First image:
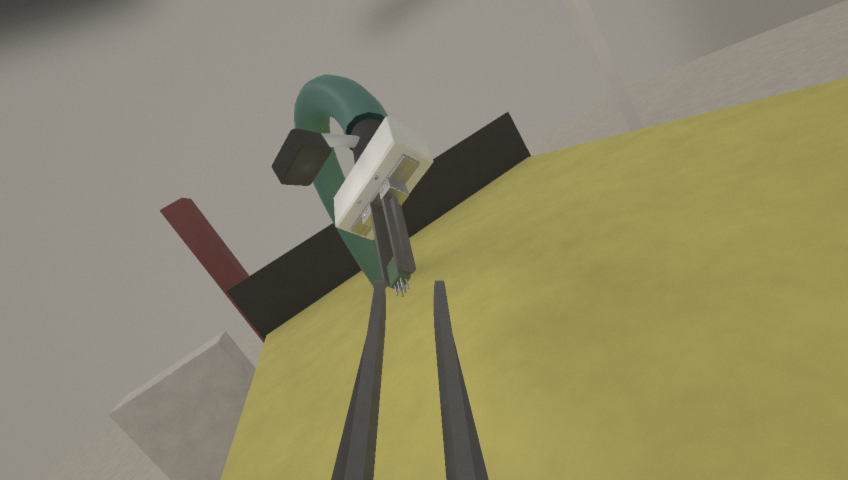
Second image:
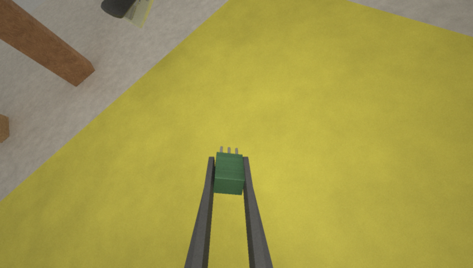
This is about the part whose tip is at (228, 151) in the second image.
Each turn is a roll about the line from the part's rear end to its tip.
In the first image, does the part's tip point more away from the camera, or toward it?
toward
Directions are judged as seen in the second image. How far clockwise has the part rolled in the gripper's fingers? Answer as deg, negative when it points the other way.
7.7
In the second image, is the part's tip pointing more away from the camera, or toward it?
away
